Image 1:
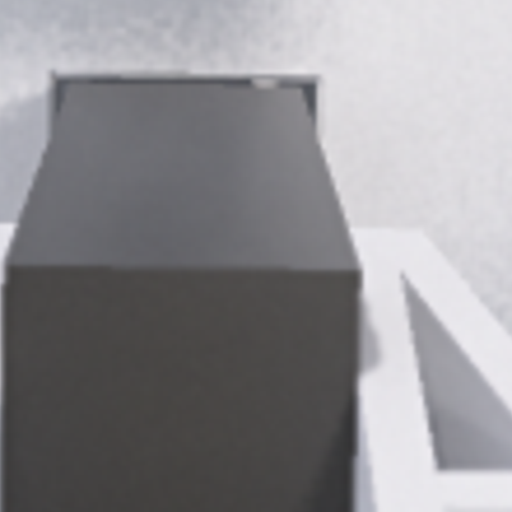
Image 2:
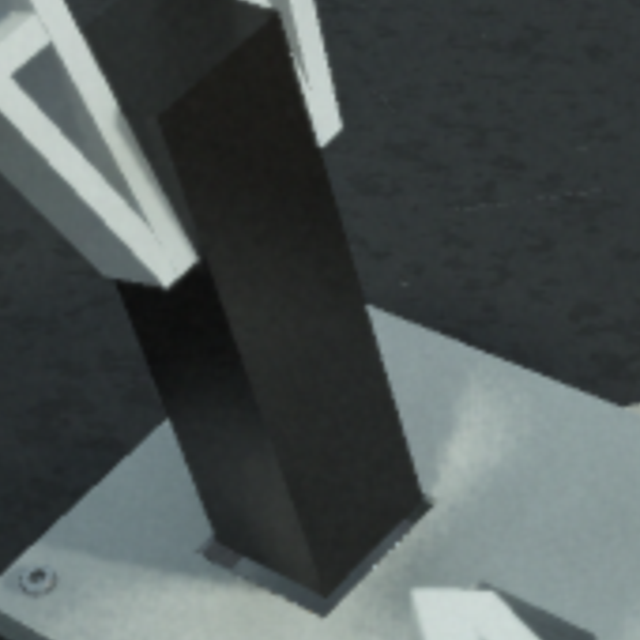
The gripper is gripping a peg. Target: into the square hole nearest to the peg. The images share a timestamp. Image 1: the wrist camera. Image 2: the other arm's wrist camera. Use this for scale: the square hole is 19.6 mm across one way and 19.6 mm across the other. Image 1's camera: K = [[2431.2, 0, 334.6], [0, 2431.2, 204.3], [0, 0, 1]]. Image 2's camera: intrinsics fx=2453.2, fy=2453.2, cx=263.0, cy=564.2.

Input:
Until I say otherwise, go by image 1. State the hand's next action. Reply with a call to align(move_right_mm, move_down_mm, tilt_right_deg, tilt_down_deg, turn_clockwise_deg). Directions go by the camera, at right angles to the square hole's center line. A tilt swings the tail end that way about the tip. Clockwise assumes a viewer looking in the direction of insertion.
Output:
align(0.0, 1.1, 0, 0, 0)
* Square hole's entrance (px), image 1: (185, 207)
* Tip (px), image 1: (184, 197)
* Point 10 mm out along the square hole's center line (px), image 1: (184, 233)
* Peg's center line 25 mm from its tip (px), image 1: (183, 265)
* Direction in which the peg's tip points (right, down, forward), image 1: [-0.06, -0.18, 0.98]
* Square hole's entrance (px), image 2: (315, 527)
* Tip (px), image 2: (319, 520)
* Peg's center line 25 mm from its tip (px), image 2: (265, 361)
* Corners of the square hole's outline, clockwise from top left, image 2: (199, 551), (308, 444), (433, 501), (322, 615)
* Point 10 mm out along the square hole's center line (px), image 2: (294, 466)
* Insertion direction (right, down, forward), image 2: [0.25, 0.67, 0.70]
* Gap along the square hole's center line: 2 mm
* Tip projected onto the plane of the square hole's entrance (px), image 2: (322, 529)
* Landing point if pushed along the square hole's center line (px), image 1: (184, 193)
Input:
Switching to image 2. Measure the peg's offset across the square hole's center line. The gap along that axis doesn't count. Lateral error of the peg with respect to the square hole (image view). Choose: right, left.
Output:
Right
